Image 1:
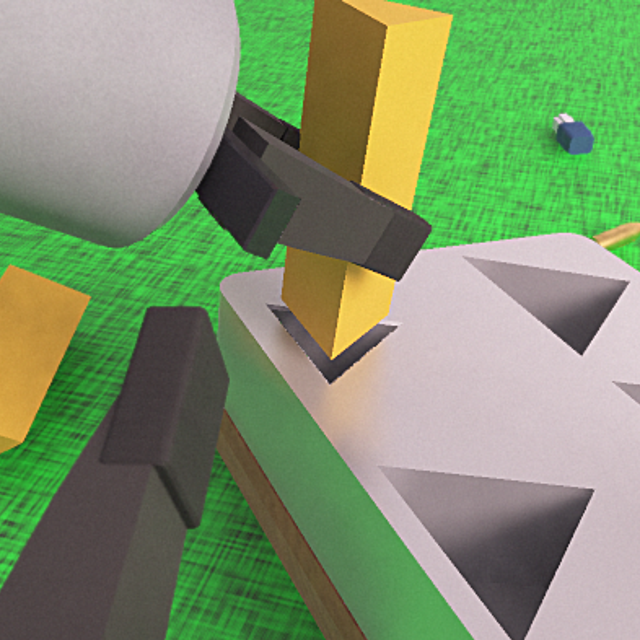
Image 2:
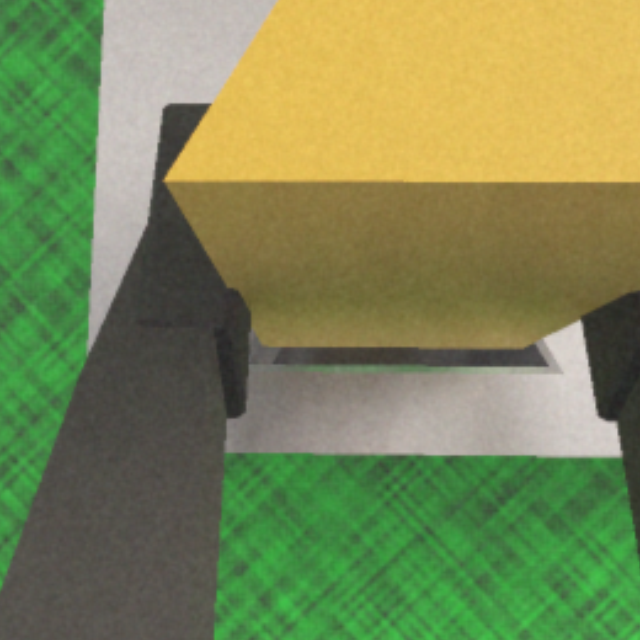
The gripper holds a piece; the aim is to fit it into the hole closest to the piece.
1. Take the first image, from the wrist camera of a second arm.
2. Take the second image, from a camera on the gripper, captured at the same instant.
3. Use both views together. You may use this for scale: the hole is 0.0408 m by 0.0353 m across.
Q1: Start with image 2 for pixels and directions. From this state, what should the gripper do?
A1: It's lined up and straight, so guide it straight in.
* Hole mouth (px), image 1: [333, 335]
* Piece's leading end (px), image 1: [333, 323]
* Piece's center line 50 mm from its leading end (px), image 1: [360, 163]
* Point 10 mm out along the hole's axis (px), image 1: [337, 307]
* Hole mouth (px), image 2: [397, 278]
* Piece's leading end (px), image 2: [391, 273]
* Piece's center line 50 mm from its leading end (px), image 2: [429, 179]
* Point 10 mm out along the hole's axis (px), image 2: [403, 267]
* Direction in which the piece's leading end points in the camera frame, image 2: [0.03, 0.21, 0.98]
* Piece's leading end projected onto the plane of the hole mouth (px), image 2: [389, 277]
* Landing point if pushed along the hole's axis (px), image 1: [332, 333]
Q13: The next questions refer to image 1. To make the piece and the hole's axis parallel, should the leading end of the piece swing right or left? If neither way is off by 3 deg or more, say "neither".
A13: neither
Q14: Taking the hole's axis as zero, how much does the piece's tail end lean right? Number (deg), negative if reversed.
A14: 1
